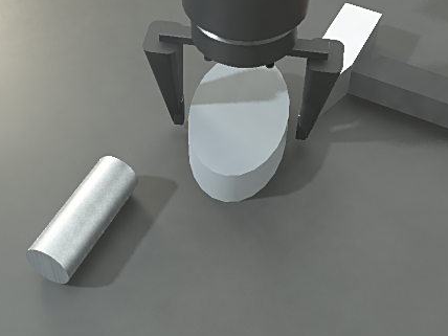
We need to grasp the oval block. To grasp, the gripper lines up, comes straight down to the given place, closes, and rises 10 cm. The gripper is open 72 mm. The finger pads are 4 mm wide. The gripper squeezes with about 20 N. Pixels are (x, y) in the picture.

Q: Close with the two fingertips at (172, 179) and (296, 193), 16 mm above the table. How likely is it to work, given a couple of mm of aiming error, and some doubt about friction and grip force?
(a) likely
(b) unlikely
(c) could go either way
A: b
